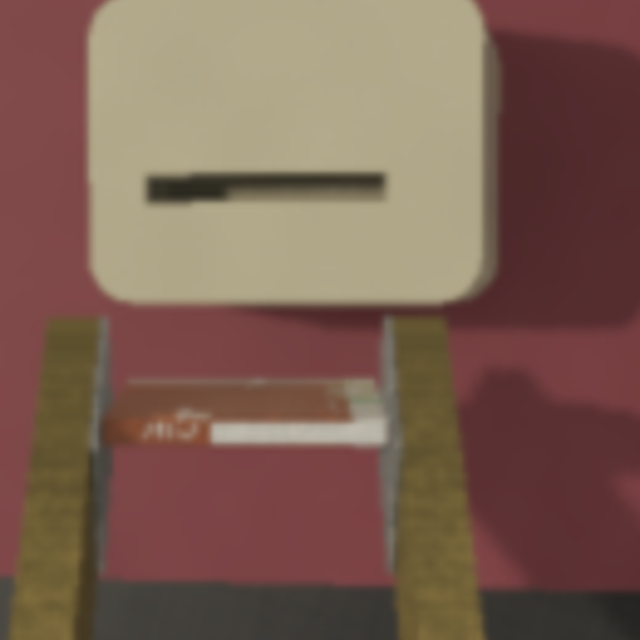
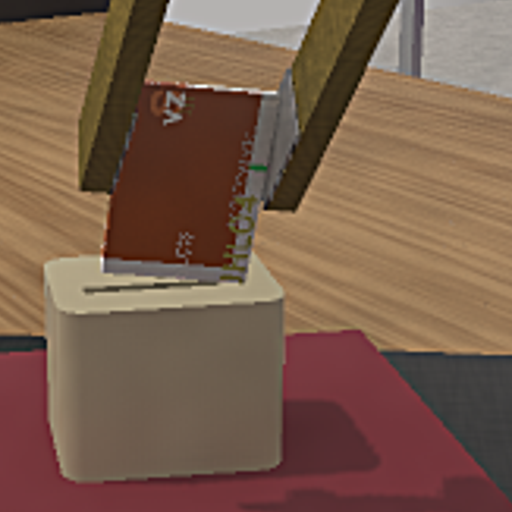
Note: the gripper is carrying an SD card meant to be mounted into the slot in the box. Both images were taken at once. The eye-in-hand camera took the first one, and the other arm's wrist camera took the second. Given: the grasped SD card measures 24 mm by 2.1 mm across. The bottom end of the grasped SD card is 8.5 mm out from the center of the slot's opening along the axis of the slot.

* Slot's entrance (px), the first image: (264, 187)
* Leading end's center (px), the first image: (250, 388)
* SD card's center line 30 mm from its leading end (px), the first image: (244, 430)
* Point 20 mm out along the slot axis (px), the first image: (230, 178)
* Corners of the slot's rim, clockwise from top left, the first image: (144, 173), (386, 171), (386, 201), (144, 203)
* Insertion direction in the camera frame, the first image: [0.16, -0.08, 0.98]
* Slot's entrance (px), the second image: (152, 286)
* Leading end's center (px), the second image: (172, 276)
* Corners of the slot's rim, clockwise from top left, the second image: (82, 288), (219, 279), (223, 284), (84, 293)
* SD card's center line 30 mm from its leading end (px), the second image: (201, 99)
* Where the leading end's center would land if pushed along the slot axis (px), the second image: (172, 325)
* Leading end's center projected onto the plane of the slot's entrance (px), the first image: (263, 384)
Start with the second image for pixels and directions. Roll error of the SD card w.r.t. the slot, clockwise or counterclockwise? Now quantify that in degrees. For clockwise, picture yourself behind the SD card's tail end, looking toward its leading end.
0°
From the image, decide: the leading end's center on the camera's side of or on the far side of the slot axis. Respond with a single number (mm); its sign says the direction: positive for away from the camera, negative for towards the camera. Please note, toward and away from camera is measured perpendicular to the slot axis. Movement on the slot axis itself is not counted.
-20
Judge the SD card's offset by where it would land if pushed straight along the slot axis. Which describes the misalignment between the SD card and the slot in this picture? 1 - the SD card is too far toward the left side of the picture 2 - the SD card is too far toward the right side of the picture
2
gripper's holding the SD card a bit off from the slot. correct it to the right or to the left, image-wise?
to the left
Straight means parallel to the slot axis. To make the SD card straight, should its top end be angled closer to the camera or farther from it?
It should be angled farther from the camera.
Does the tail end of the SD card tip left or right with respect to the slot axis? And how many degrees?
Right, 9°
